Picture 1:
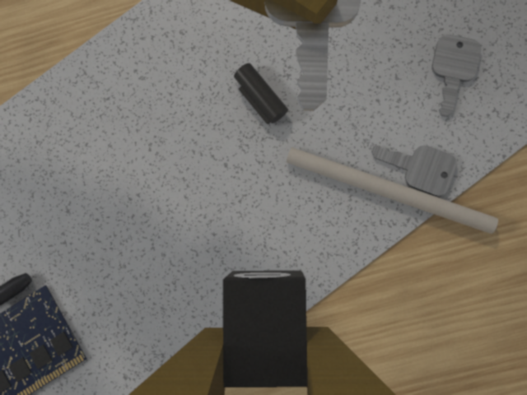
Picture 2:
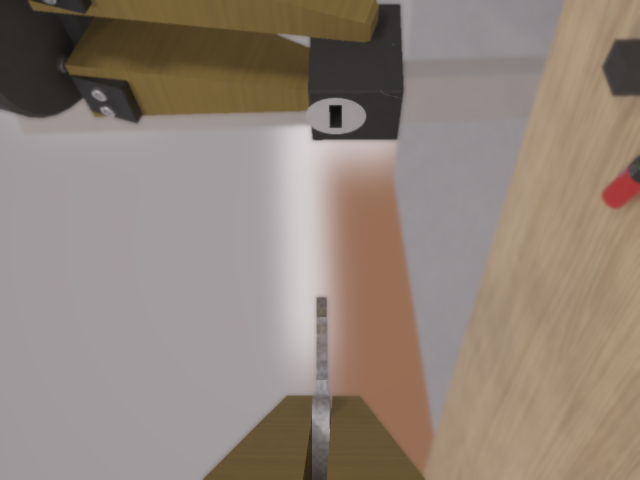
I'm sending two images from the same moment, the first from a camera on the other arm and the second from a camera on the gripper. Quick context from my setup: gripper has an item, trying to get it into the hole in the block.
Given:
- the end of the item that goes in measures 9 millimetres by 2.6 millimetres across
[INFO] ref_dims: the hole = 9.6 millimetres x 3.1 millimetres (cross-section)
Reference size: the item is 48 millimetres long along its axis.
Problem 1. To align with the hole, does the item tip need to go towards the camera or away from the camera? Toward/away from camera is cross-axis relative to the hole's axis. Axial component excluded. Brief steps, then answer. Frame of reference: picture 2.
Picture 2: leading end at (321, 298), hole at (335, 116)
Picture 1: leading end at (308, 110), hole at (262, 275)
Let g be the gap along the axis, d the offset away from picture 2's camera, and s the offset to the right in picture 2
s ≈ -2.7 mm
In picture 2 it looks 42.5 mm out along the axis: 0.81 g + 0.58 d + 0.01 s = 42.5
In picture 1 it looks 12.7 mm across the axis (right is positive): 1.0 d + 0.06 s = 12.7
Solving: g = 43.3 mm, d = 12.9 mm
Answer: towards

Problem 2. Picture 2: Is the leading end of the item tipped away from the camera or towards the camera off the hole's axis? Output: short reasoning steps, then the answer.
Leading end at (321, 298)
30 mm back along its center line: (322, 428)
If it were straight, that would be at (319, 427)
The difference has a component of 1.1 px away from the camera
At about 0.77 px/mm, that's 1.1 / 0.77 = 1.4 mm
Its tail end leans asin(1.4 / 30) = 3° that way, so its leading end points towards the camera
Answer: towards
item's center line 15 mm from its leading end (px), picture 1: (310, 54)
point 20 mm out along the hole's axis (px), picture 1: (261, 199)
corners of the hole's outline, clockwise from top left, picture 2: (329, 104), (342, 104), (342, 127), (329, 127)
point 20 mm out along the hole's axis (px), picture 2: (334, 187)
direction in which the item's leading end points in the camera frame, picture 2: [-0.01, -0.93, 0.38]
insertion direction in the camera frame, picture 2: [0.02, -0.91, 0.42]
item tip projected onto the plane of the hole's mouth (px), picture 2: (324, 145)
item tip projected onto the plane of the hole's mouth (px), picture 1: (311, 275)
